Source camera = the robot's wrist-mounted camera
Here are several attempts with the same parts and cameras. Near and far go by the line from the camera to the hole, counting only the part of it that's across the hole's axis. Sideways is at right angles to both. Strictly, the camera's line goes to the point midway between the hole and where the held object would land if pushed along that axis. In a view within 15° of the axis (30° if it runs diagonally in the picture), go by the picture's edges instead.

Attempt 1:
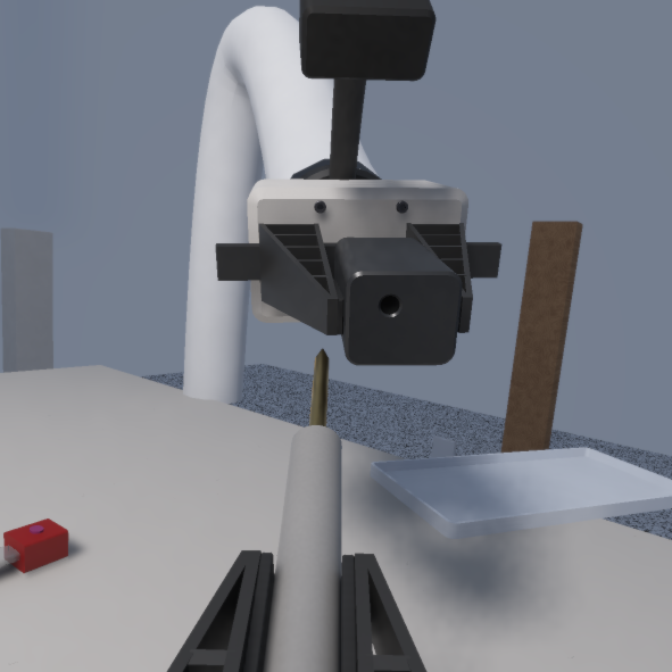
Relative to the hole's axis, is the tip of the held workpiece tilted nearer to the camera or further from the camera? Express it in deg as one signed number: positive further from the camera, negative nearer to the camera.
-8
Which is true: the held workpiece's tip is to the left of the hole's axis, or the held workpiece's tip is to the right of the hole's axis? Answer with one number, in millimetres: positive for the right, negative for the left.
-20.9

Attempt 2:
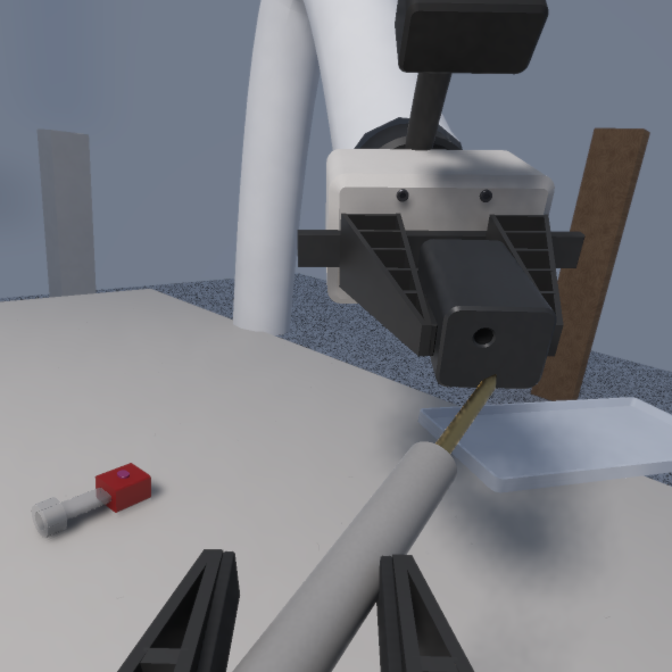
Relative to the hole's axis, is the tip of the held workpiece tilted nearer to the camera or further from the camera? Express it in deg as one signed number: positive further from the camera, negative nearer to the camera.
17
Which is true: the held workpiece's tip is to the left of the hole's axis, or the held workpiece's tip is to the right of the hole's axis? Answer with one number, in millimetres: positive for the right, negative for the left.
-1.2

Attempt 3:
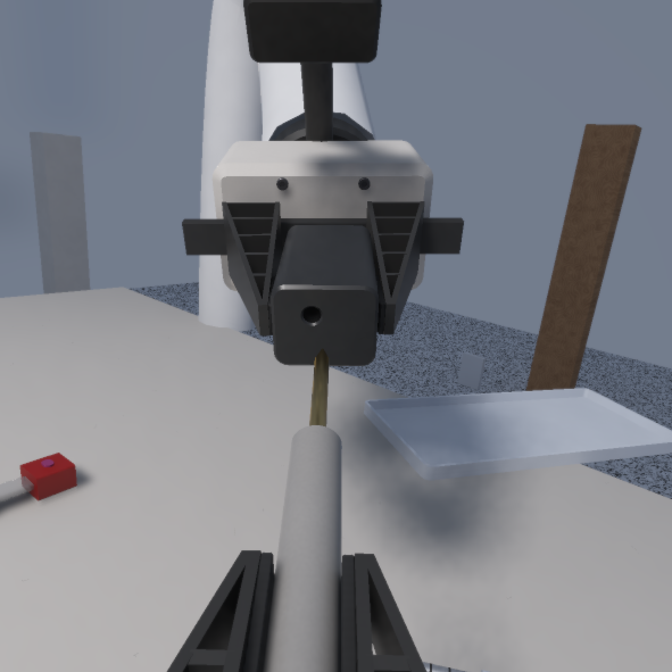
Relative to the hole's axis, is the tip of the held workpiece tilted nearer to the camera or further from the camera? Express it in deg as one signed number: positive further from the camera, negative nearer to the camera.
0
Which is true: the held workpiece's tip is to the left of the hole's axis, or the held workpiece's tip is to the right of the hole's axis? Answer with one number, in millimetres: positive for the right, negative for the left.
3.8

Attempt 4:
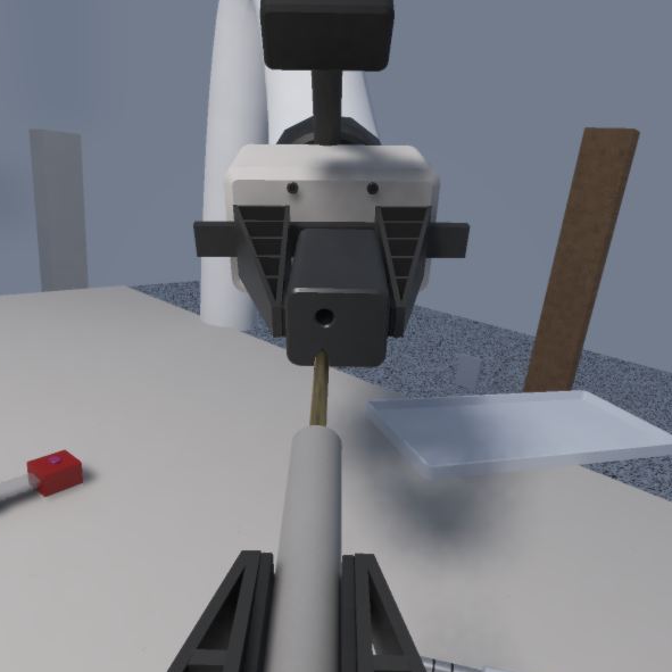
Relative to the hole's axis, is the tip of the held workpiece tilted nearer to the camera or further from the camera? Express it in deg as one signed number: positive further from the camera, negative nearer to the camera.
0
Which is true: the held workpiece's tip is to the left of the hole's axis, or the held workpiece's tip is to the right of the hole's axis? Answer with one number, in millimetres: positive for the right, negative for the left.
0.0

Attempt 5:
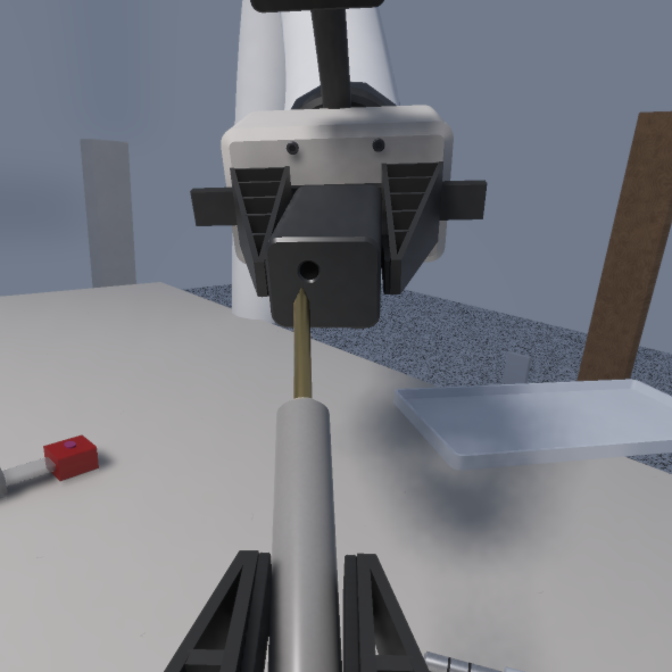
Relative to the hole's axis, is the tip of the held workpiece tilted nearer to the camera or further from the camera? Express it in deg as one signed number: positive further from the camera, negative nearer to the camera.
-13
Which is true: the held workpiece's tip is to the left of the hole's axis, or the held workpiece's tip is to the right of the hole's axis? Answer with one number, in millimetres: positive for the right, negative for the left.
-0.5
